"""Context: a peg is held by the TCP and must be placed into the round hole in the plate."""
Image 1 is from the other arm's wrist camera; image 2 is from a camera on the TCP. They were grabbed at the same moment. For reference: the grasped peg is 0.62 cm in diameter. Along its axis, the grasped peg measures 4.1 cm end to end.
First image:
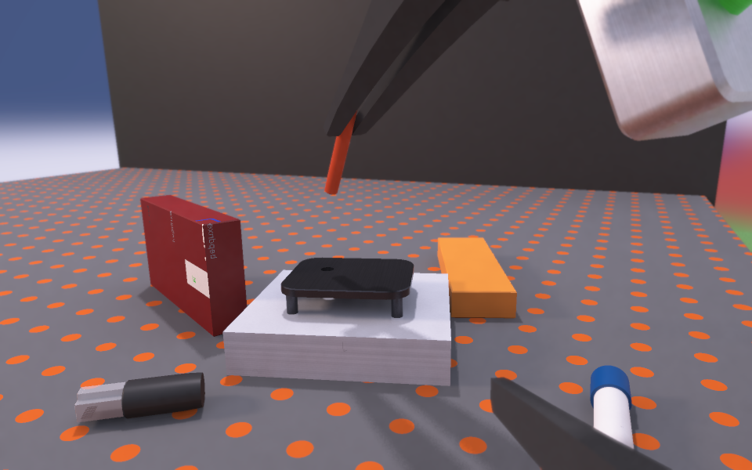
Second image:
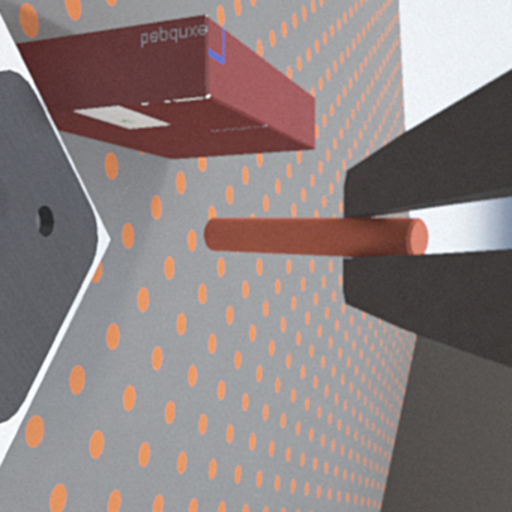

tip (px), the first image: [330, 192]
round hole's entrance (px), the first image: [327, 269]
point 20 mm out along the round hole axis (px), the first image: [325, 228]
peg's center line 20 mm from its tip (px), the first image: [340, 152]
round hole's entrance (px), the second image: [45, 221]
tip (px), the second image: [213, 234]
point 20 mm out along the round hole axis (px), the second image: [132, 218]
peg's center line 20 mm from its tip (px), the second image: [302, 236]
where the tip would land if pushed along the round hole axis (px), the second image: [45, 238]
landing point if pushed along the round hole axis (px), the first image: [333, 267]
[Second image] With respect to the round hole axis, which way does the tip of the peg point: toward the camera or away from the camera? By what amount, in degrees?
22° away
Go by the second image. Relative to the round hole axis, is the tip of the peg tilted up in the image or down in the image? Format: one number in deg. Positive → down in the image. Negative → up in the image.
-2
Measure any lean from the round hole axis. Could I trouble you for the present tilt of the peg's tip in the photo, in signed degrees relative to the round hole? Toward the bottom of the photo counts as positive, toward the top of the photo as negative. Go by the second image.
-2°
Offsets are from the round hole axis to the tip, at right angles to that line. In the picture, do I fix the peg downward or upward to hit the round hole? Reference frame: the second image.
Fix it upward in the picture.
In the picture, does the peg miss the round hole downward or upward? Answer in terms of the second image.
It misses downward in the picture.
